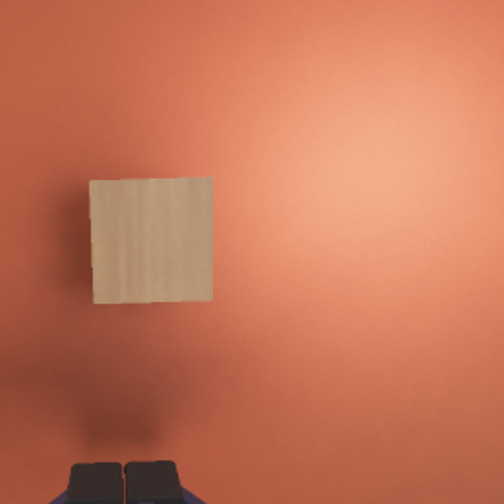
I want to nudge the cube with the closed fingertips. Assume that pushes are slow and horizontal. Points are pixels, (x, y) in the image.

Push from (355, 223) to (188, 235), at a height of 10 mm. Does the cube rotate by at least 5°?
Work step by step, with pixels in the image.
In the image, it goes mostly left.
The center of mass is at (149, 239).
The push's line passes through the center of mass.
Pushing left, through the center of mass, slides it with almost no turn.
Answer: No.
